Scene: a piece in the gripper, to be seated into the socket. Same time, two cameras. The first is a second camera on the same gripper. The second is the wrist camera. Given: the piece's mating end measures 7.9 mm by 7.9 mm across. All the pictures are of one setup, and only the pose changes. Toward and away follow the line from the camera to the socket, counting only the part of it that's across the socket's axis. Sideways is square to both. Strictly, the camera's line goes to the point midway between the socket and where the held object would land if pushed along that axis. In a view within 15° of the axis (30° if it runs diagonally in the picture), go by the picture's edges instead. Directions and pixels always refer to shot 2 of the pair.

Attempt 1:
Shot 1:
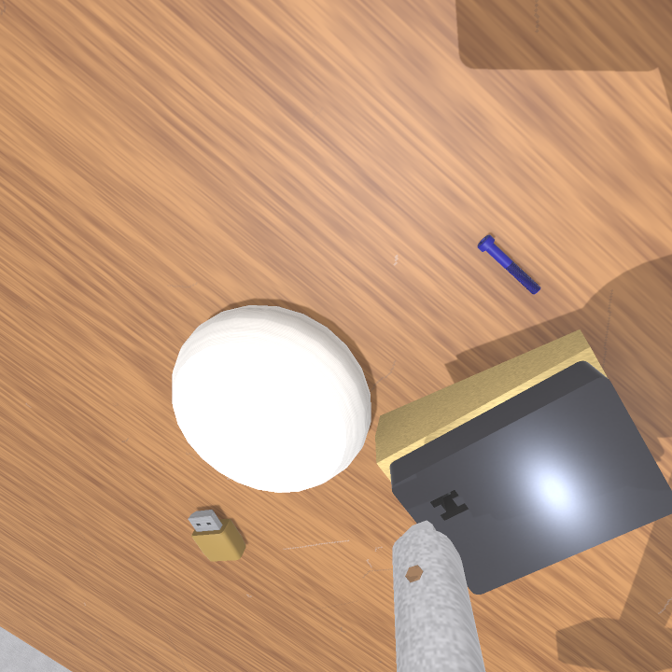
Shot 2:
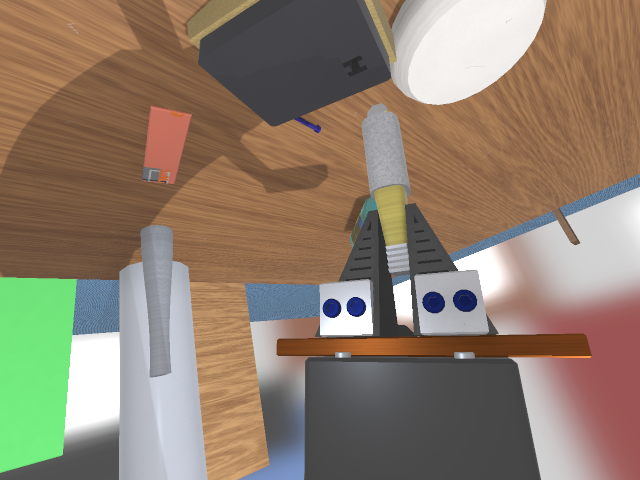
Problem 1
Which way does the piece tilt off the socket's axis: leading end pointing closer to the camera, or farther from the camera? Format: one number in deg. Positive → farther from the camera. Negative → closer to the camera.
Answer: 0
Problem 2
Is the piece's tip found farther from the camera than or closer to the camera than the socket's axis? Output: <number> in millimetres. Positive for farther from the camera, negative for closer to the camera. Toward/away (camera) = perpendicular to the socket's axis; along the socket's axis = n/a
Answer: 8
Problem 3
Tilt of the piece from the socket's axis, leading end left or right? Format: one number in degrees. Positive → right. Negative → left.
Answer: -2
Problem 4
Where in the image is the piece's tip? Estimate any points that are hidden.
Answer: (377, 107)
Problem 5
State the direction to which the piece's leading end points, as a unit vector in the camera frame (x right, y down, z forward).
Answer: [-0.06, -0.95, 0.30]

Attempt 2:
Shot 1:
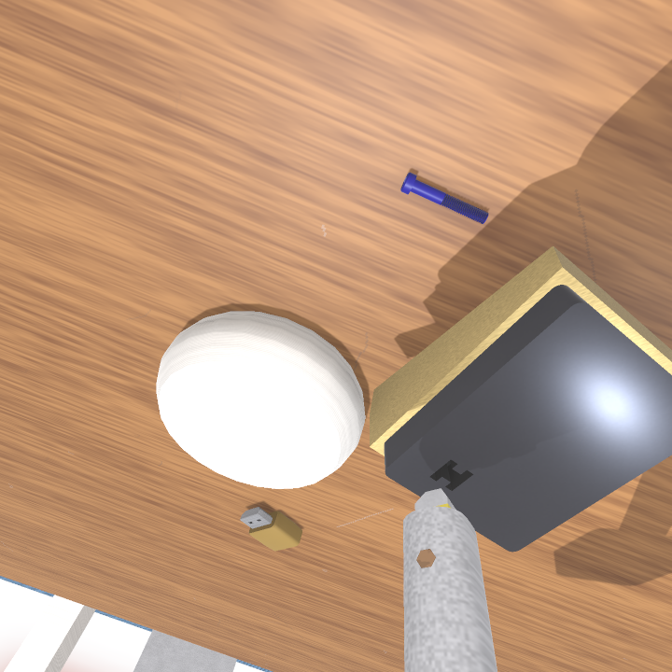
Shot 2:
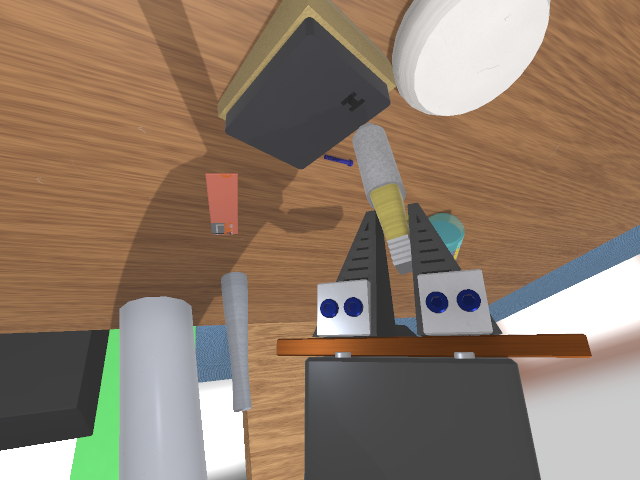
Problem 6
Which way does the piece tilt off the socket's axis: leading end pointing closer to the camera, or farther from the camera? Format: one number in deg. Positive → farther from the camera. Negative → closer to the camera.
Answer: 6
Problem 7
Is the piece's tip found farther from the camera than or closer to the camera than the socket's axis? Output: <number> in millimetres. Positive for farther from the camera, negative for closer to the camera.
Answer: 6
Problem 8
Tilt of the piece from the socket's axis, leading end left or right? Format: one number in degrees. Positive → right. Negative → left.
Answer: -5
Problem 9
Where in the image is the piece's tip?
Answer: (365, 127)
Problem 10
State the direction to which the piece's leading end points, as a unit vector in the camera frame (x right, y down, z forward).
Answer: [-0.12, -0.85, 0.52]

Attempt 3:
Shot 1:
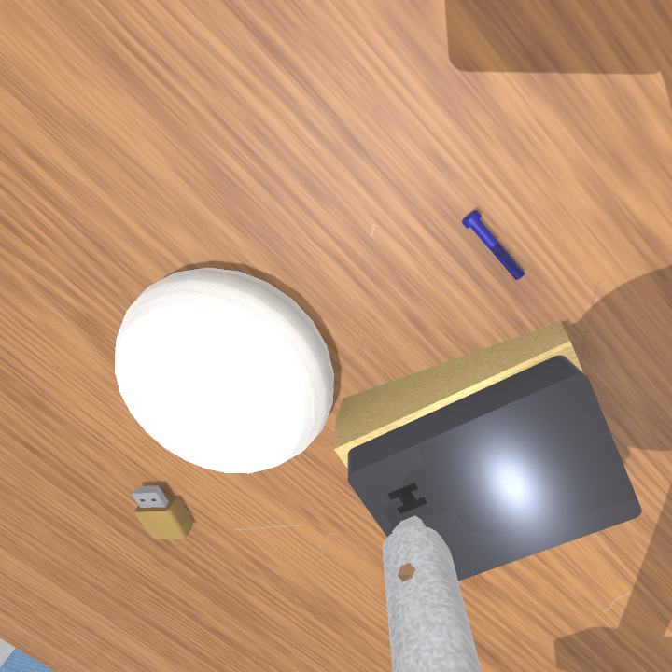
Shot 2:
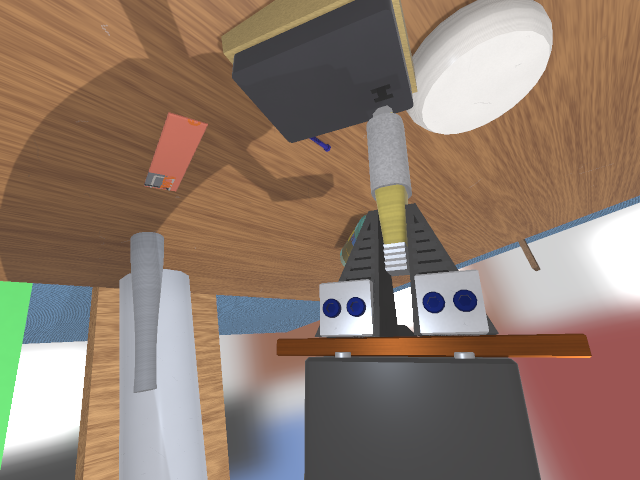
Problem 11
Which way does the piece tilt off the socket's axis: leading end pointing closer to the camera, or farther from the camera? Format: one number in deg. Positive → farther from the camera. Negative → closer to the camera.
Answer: 0
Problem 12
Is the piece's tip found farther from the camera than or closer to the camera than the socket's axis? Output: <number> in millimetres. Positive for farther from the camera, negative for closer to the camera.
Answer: 0
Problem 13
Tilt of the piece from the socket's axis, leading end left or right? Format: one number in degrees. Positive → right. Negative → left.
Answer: 0
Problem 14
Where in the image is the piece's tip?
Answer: (383, 109)
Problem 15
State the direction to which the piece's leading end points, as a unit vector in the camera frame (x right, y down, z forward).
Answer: [0.00, -0.94, 0.34]

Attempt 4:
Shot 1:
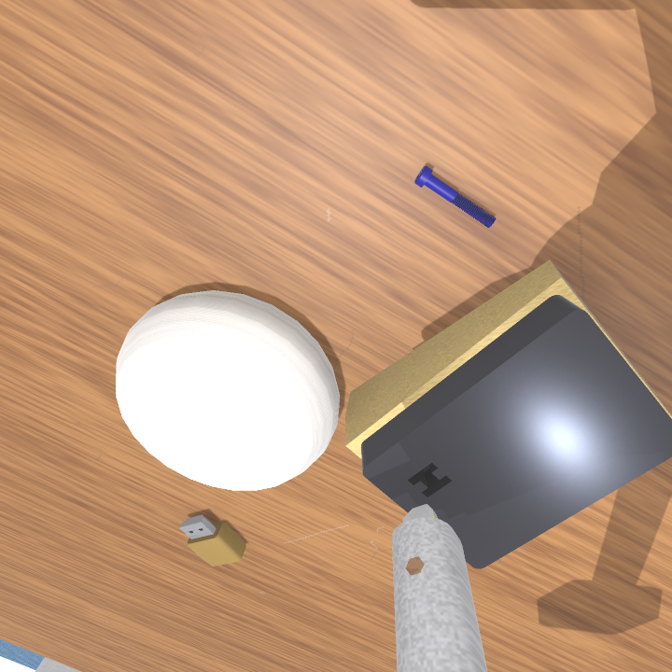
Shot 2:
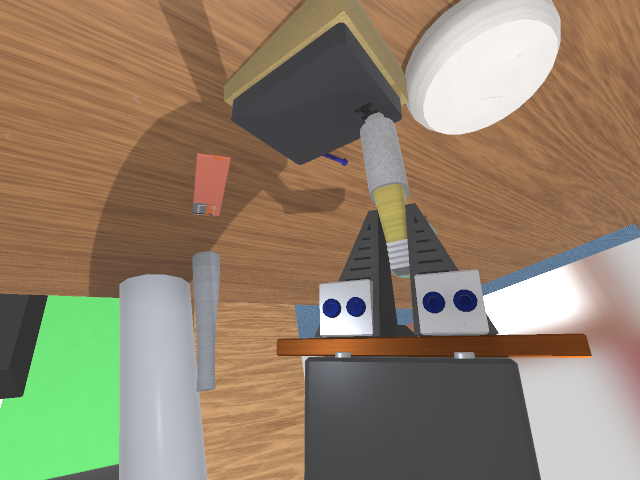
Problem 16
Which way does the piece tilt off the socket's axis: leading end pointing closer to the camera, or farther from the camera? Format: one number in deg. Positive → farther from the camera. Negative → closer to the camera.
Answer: 3
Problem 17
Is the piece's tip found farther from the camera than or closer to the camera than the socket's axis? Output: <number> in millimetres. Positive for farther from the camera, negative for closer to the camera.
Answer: -3
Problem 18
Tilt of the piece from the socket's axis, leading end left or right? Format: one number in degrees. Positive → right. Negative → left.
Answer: -5
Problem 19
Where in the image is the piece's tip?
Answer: (375, 116)
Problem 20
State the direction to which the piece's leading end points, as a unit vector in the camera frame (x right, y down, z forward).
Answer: [-0.06, -0.91, 0.42]

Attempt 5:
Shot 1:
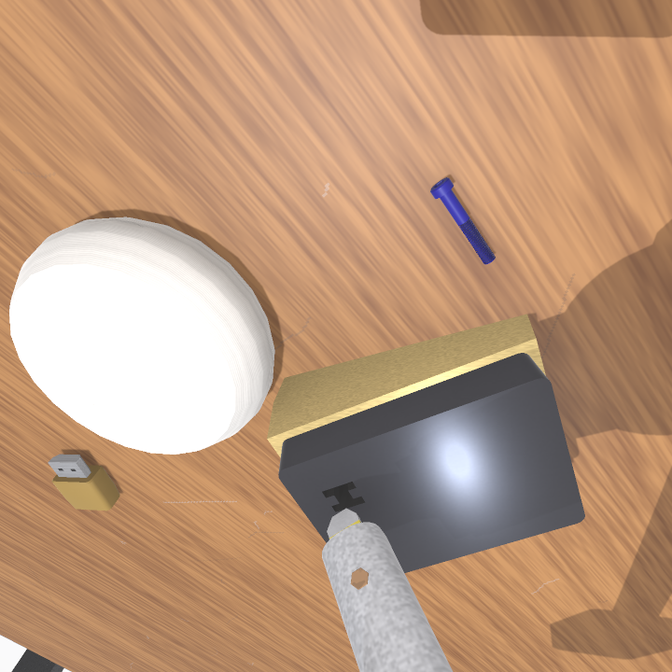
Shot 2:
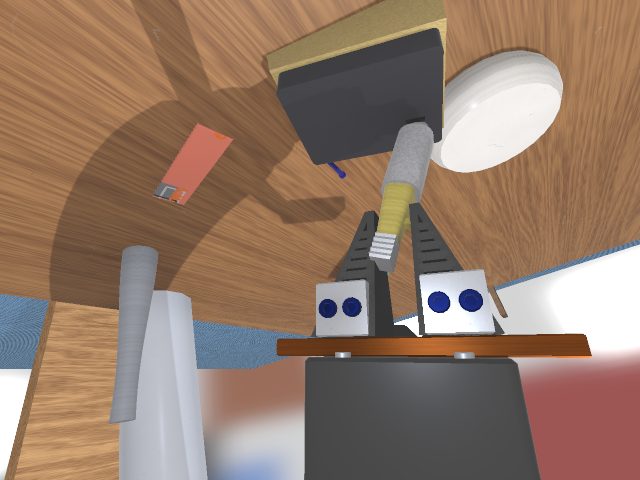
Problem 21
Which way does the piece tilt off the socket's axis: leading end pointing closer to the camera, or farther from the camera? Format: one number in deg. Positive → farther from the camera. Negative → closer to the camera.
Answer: 9
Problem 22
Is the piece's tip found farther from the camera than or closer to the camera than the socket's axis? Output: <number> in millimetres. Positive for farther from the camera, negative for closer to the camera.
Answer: -2
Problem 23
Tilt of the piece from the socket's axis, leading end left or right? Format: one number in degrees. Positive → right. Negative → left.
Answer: 15
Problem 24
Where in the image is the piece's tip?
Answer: (419, 125)
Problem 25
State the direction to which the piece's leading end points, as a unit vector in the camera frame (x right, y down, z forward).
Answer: [0.34, -0.82, 0.46]

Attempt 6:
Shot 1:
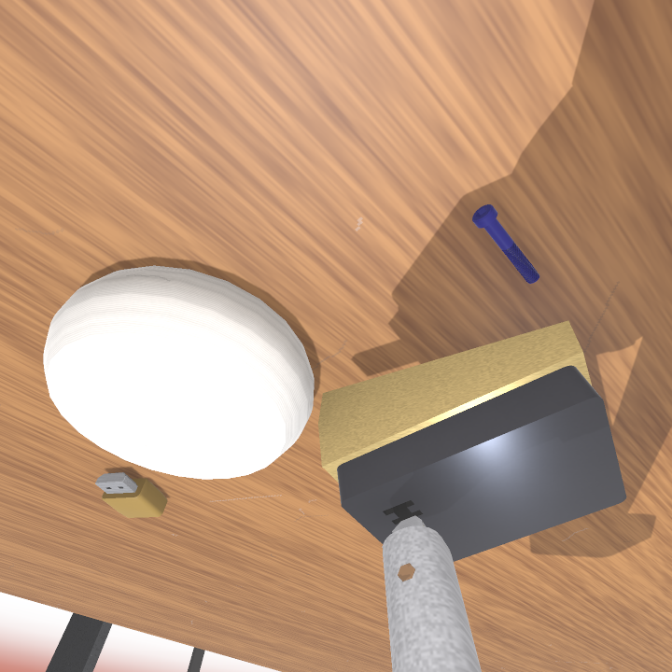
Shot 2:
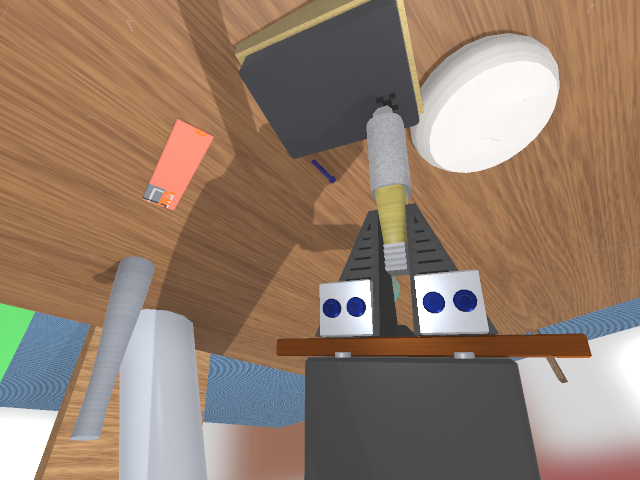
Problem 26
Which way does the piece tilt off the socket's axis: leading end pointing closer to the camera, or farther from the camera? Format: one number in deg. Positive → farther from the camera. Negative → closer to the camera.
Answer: -16
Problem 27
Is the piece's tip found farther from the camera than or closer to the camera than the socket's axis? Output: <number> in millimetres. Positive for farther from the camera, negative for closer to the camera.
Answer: 0
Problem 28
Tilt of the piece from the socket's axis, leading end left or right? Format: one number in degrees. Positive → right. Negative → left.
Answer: -2
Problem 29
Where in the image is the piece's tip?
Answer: (383, 109)
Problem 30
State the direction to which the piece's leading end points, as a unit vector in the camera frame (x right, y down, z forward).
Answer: [0.00, -0.94, 0.34]
